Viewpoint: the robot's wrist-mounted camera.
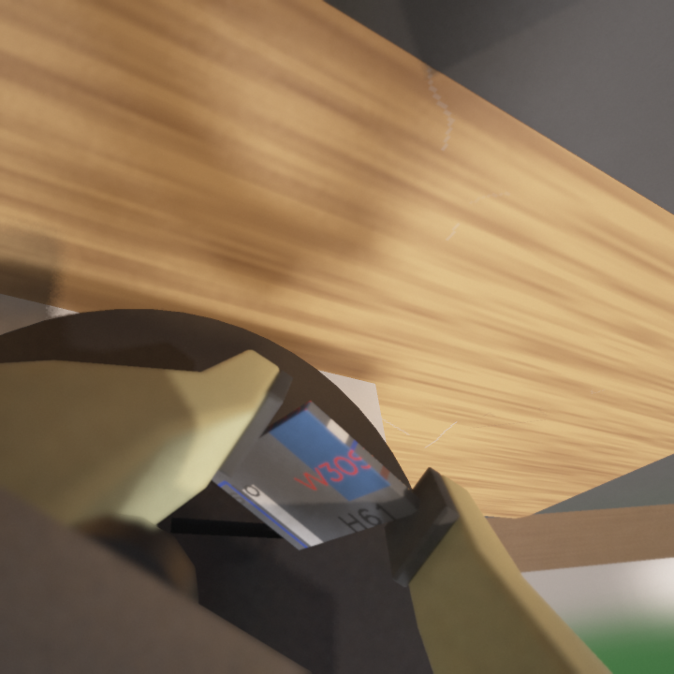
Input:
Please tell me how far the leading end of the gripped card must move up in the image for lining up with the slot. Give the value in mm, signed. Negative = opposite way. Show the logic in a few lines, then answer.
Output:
Leading end at (254, 508), slot at (233, 528)
Gap along the axis ≈ 9.8 mm
Pushed straight in, it lands at (233, 524)
Its miss has a component of 4.5 px up in the image
Scale that way ≈ 5.07 px/mm
Offset = 4.5 / 5.07 = 0.9 mm
=> -0.9

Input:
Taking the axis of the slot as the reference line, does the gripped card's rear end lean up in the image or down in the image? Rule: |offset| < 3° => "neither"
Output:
down

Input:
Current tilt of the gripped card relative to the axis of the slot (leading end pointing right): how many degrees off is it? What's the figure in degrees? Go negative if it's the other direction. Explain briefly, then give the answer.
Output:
Leading end at (254, 508)
30 mm back along its center line: (358, 461)
If it were straight, that would be at (339, 441)
The difference has a component of 20.4 px right
At about 5.85 px/mm, that's 20.4 / 5.85 = 3.5 mm
Its rear end leans asin(3.5 / 30) = 7° that way, so its leading end points left
=> -7

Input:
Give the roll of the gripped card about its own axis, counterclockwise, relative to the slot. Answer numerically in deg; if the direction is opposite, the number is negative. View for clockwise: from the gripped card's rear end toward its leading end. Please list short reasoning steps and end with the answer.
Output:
Across its leading end, its midline runs from (205, 468) to (300, 545)
Matched to the slot, that would run from (194, 500) to (306, 514)
So it's rolled about 30° clockwise
=> -30
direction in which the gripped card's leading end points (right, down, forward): [-0.62, 0.45, 0.64]
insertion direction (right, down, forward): [-0.53, 0.55, 0.65]
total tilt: 8°
